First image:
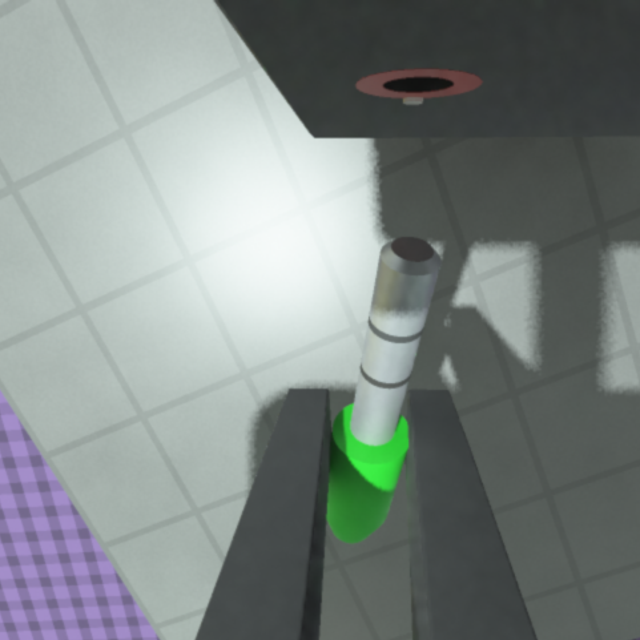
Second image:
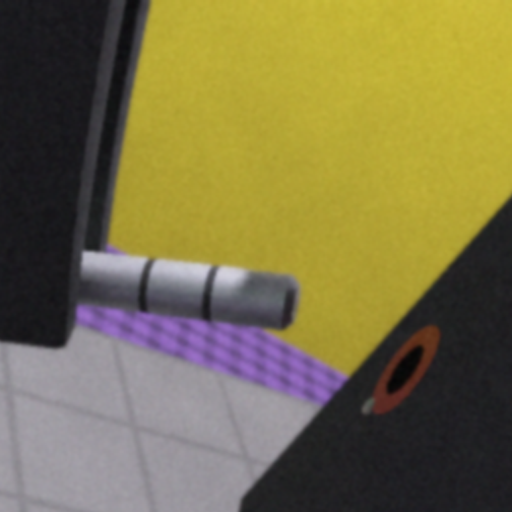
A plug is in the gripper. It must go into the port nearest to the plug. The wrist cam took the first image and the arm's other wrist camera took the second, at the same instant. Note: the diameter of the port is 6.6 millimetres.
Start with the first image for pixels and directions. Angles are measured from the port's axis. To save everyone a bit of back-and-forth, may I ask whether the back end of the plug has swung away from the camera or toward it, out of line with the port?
Away

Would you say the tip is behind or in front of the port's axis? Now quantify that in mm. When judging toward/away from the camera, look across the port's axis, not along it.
0.0 mm

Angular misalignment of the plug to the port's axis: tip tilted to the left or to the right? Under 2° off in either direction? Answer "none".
right

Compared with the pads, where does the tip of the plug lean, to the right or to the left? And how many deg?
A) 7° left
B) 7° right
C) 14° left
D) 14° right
B

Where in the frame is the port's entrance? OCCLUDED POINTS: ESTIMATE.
(418, 84)

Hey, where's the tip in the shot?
(412, 248)

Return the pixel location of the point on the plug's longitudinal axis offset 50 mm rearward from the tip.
(355, 503)

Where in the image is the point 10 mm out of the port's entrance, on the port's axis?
(414, 199)

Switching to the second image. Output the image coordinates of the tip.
(296, 304)

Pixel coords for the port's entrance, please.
(404, 370)

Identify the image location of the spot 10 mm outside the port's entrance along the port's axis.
(330, 325)

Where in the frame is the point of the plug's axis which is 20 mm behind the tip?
(126, 283)

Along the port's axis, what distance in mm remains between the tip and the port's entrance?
14.6 mm

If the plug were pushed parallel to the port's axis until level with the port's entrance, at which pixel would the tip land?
(404, 370)

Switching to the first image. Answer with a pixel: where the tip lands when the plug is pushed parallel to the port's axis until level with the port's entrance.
(418, 84)

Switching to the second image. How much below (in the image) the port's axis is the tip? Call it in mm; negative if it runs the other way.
0.0
